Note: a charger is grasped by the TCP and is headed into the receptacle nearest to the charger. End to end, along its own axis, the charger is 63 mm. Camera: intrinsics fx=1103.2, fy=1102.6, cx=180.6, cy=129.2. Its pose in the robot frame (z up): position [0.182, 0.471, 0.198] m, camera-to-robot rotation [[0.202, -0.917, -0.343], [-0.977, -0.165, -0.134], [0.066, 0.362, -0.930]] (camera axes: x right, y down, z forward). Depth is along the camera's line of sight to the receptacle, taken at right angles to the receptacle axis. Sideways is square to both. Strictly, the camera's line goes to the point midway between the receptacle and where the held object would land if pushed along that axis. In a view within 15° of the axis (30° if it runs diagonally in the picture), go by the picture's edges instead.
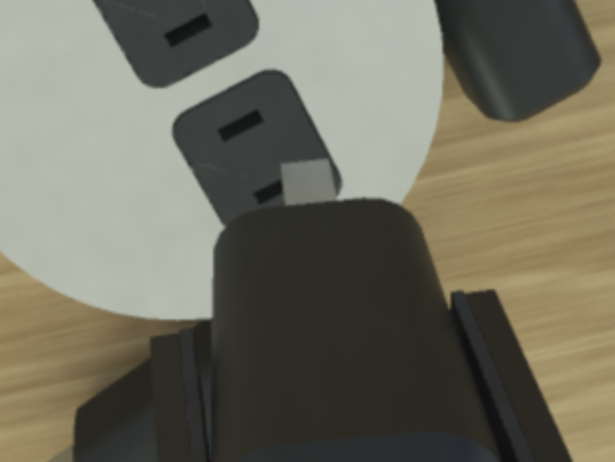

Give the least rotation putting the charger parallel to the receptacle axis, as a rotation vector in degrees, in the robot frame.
[5, 4, 0]

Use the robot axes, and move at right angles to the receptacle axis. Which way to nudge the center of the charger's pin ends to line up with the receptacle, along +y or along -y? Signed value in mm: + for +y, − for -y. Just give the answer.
2

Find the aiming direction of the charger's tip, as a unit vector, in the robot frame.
[0.07, -0.08, -0.99]

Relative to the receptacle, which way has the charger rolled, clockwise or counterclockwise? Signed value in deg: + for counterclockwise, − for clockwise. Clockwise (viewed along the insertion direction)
-20

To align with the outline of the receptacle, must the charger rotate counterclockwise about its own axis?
Yes

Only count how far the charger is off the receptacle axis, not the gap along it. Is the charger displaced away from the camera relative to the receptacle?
No

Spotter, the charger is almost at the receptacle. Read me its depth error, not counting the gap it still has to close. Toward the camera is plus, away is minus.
+3 mm

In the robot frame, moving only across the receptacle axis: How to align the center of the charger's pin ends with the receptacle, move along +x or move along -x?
-x

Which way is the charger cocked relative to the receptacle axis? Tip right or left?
Right

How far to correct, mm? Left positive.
4 mm
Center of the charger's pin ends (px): (309, 207)
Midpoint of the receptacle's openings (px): (258, 157)
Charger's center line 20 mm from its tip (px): (321, 287)
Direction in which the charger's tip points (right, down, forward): [0.03, -0.41, 0.91]
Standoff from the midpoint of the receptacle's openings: 29 mm
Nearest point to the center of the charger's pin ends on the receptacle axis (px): (286, 239)
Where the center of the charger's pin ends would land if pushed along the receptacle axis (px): (277, 129)
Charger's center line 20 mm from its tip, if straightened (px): (338, 279)
